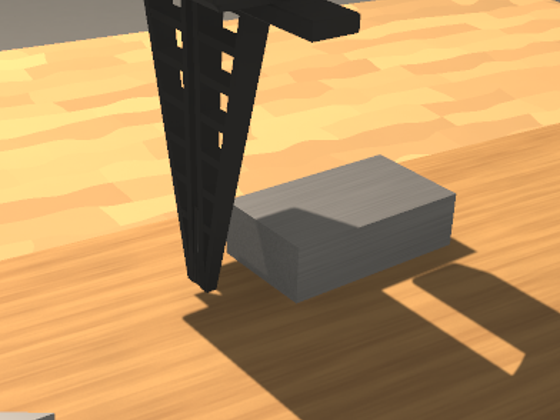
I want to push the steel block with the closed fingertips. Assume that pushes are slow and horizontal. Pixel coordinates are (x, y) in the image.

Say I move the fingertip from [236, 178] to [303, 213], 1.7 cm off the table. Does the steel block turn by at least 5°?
Yes.
